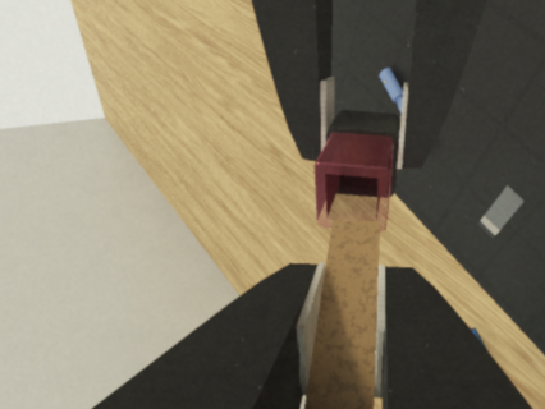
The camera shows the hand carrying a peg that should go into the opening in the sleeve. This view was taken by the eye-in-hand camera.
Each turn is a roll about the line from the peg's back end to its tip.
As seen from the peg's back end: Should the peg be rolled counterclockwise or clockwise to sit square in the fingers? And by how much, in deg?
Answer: 0°
